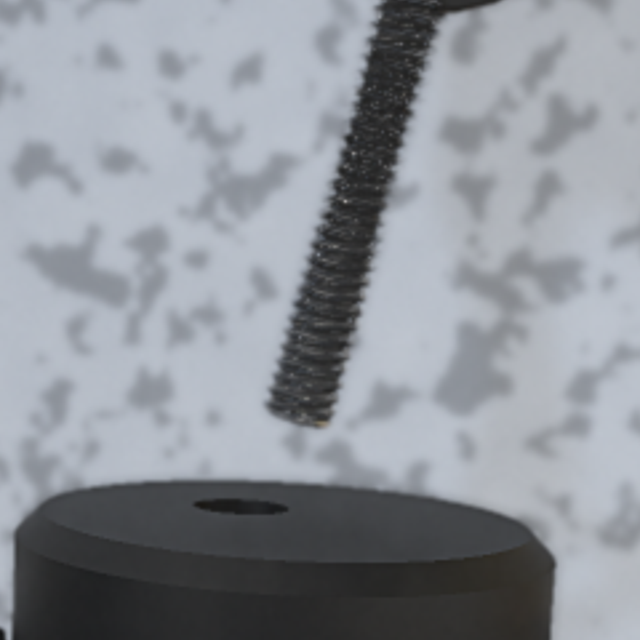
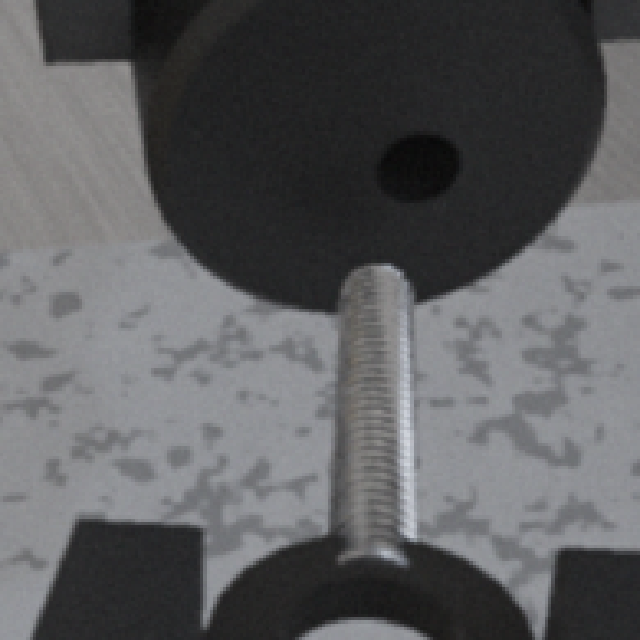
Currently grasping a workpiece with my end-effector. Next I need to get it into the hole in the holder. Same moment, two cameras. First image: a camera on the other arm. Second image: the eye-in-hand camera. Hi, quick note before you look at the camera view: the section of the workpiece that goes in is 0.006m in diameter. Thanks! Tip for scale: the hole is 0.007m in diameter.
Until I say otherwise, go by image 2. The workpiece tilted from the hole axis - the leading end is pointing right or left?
right
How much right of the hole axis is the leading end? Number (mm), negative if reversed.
-6.3
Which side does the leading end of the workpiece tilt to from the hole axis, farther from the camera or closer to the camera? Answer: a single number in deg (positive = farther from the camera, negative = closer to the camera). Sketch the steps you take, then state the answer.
Leading end at (377, 294)
30 mm back along its center line: (372, 538)
If it were straight, that would be at (462, 581)
The difference has a component of 57.4 px closer to the camera
At about 9.71 px/mm, that's 57.4 / 9.71 = 5.9 mm
Its back end leans asin(5.9 / 30) = 11° that way, so its leading end points farther from the camera
=> 11
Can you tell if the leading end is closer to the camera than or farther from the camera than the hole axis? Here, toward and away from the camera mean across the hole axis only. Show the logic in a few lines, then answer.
Image 2: leading end at (377, 294), hole at (418, 168)
Image 1: leading end at (296, 417), hole at (241, 506)
Let g be the gap along the axis, d the offset away from image 2's camera, and s the offset to the right in image 2
s ≈ -6.3 mm
In image 2 it looks 8.3 mm out along the axis: 0.62 g + 0.79 d + 0.03 s = 8.3
In image 1 it looks 7.1 mm out along the axis: 0.99 g + 0.15 d - 0.05 s = 7.1
Solving: g = 5.9 mm, d = 6.1 mm
=> farther
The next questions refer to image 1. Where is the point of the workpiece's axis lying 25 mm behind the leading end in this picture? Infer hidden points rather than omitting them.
(386, 95)
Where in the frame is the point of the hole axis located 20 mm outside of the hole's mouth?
(254, 227)
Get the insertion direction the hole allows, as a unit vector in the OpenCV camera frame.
[-0.04, 0.99, 0.10]
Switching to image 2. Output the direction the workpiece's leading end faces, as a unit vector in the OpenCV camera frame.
[0.03, -0.53, 0.85]
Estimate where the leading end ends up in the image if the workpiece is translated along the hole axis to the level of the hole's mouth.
(363, 248)
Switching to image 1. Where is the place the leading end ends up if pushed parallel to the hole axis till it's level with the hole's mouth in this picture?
(292, 493)
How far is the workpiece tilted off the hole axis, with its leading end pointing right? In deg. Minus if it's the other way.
-12
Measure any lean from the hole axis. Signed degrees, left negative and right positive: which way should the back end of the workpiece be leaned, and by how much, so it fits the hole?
-12°
